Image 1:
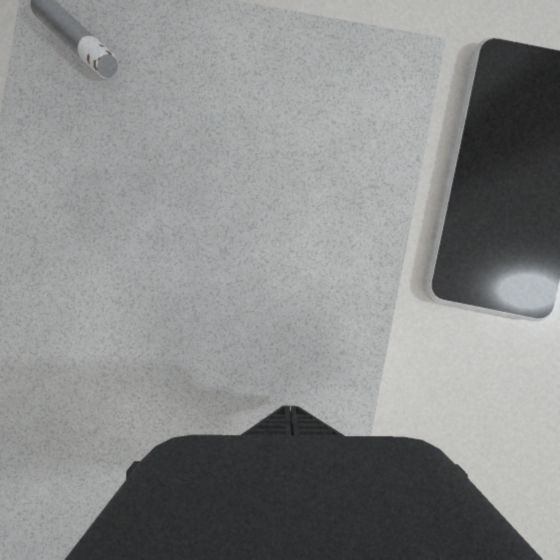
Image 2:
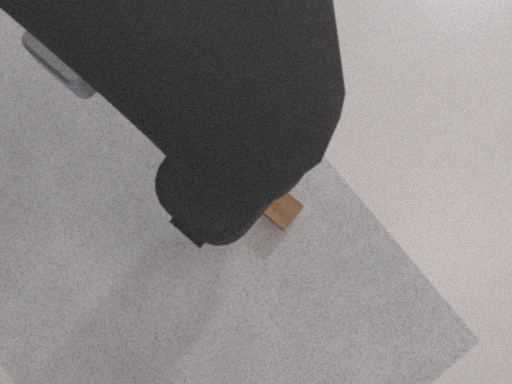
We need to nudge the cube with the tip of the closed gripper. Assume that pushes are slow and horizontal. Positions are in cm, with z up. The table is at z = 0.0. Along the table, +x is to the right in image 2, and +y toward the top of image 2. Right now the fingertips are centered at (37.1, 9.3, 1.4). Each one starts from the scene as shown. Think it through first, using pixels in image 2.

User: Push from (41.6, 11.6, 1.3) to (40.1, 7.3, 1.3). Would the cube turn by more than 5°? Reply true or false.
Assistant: Center of mass: (281, 209)
Path: (315, 146) to (295, 210)
Looking along the push, its line passes 0.9 cm left of the center of mass.
Pushing on the left turns it clockwise.
Answer: true

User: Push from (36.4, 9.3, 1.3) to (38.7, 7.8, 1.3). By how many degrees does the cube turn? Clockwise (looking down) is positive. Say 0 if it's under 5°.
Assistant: Center of mass: (281, 209)
Path: (238, 180) to (273, 202)
The line of the push goes through the center of mass.
That leaves almost no lever to turn it.
Answer: 0
